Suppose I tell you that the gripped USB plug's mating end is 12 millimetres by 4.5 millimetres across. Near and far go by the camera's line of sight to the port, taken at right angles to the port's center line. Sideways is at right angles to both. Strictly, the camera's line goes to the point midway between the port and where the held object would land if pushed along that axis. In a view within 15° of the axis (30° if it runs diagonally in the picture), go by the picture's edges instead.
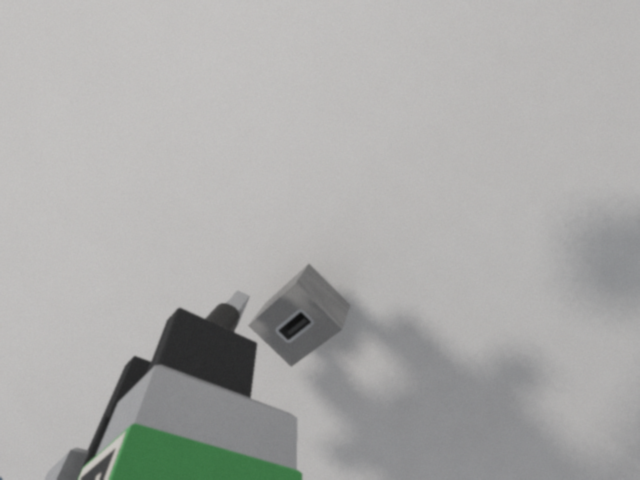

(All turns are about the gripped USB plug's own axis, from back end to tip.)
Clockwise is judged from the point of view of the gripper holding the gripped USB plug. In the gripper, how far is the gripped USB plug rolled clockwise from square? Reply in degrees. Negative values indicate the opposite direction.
-21
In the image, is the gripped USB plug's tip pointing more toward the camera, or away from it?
Away
